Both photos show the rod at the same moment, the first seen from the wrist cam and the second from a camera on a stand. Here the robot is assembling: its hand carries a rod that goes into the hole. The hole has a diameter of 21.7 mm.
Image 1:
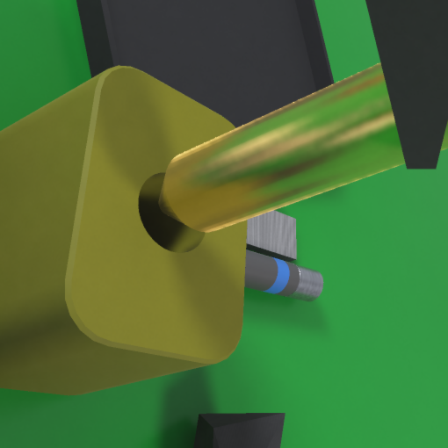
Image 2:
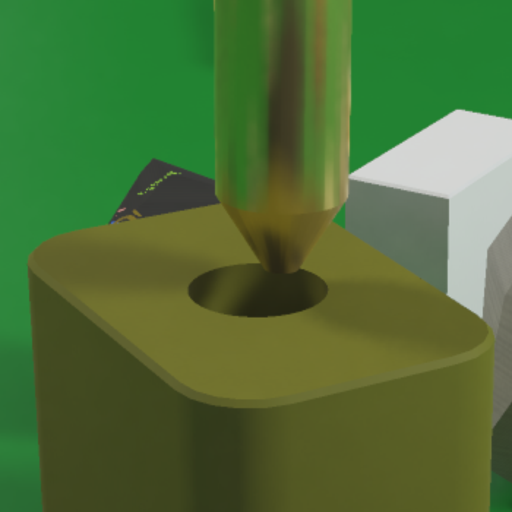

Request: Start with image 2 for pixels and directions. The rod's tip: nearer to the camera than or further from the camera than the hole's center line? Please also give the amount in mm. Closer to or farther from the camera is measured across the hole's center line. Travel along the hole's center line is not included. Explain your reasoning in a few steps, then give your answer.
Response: Image 2: tip at (281, 267), hole at (258, 289)
Image 1: tip at (168, 204), hole at (174, 212)
Let g be the gap along the axis, d the offset away from image 2's camera, and s the offset to the right in image 2
s ≈ 3.6 mm
In image 2 it looks 3.4 mm out along the axis: 0.92 g + 0.39 d = 3.4
In image 1 it looks -0.6 mm out along the axis: 0.69 g - 0.65 d - 0.32 s = -0.6
Solving: g = 2.8 mm, d = 2.1 mm
Answer: 2.1 mm further

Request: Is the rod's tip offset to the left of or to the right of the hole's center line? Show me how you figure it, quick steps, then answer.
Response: Tip at (281, 267), hole at (258, 289)
Gap along the axis ≈ 2.8 mm
Pushed straight in, it lands at (281, 284)
Its miss has a component of 23.6 px to the right
Scale that way ≈ 6.46 px/mm
Offset = 23.6 / 6.46 = 3.7 mm
Answer: right

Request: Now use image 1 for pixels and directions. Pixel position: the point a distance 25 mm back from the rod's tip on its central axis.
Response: (236, 177)

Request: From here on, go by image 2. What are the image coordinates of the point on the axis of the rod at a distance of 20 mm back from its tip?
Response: (282, 144)

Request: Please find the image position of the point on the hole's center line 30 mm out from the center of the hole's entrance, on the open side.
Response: (255, 105)

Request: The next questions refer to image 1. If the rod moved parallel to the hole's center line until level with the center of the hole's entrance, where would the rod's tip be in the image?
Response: (160, 207)
